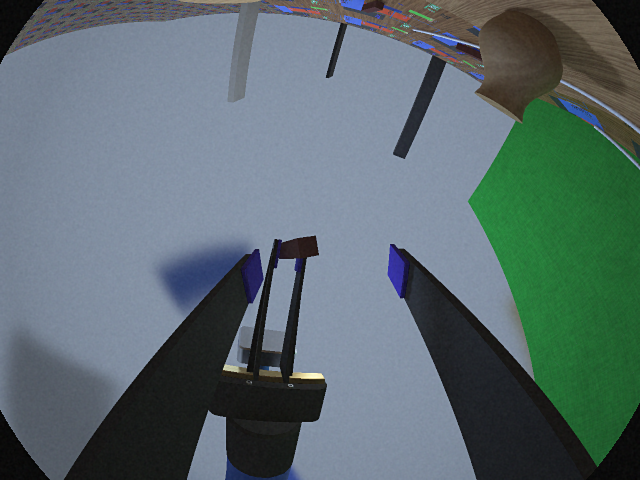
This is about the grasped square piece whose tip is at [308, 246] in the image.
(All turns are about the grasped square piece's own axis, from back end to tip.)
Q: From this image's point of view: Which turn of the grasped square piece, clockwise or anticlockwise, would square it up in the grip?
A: clockwise
